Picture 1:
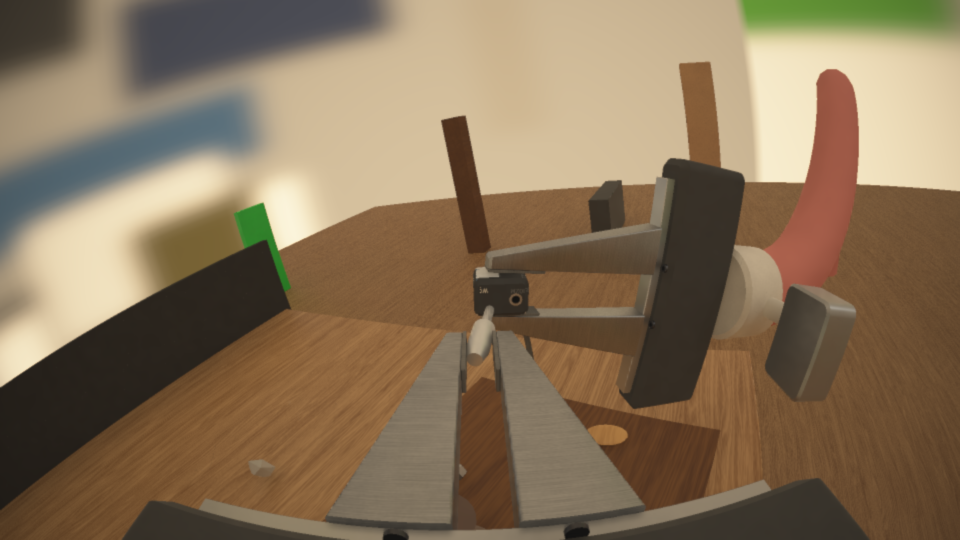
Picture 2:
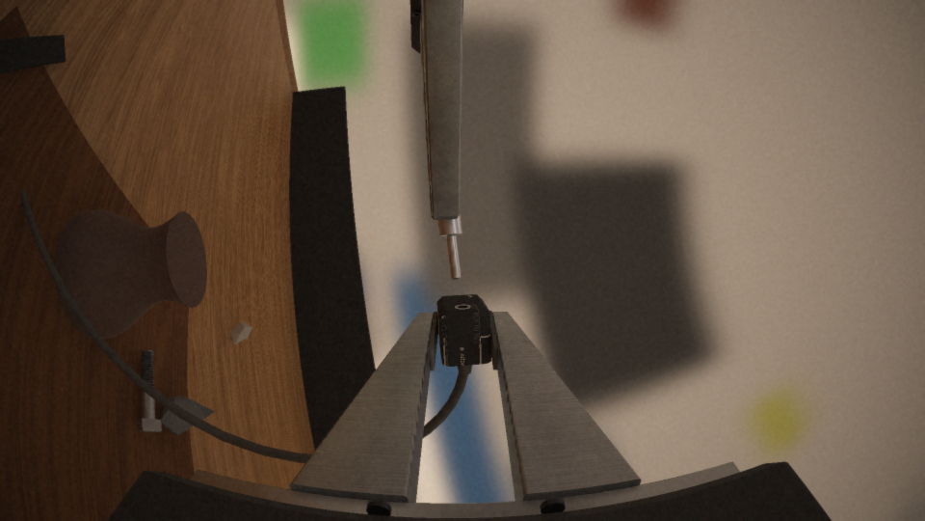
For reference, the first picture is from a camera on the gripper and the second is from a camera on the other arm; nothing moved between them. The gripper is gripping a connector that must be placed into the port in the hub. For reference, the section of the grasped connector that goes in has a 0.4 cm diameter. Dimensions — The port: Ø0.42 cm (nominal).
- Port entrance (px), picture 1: (515, 299)
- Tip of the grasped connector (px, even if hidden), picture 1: (489, 308)
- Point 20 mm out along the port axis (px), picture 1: (520, 316)
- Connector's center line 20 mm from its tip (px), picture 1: (483, 330)
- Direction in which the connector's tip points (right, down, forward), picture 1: [0.16, -0.37, 0.92]
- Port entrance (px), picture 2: (462, 306)
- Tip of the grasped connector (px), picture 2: (456, 279)
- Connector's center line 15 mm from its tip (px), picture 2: (451, 242)
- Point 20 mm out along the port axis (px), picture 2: (461, 254)
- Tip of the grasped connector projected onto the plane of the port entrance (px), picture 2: (457, 298)
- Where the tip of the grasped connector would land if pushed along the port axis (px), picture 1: (489, 302)

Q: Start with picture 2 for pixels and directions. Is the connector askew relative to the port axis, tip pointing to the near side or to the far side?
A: Near side

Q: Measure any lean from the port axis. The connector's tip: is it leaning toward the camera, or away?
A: toward

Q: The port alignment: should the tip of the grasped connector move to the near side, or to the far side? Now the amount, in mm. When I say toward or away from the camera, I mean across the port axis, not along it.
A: 12.6 mm to the near side

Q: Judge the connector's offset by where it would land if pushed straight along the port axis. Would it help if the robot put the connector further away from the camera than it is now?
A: No

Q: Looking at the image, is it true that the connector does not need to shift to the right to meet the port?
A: No

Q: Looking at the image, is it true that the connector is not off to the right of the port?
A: Yes

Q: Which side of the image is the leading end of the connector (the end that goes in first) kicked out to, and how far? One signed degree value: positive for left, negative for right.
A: -5°

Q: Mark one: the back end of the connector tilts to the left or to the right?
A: left
